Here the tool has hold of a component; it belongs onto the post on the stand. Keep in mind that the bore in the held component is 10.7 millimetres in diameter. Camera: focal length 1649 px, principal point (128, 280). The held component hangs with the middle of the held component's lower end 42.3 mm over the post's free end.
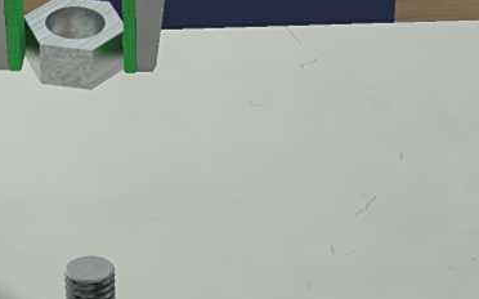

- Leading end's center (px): (74, 63)
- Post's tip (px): (89, 267)
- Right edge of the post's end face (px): (114, 266)
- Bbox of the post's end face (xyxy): [64, 255, 114, 280]
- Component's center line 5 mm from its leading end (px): (75, 39)
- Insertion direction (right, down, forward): [0.02, 0.85, 0.52]
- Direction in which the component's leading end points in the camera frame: [-0.03, 0.75, 0.66]
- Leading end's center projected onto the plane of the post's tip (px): (83, 265)
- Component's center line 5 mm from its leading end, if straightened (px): (73, 37)
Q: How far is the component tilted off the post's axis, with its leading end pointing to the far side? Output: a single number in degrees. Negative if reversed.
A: 10
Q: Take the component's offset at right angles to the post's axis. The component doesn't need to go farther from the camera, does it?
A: No, it doesn't.
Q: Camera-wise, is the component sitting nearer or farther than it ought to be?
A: farther
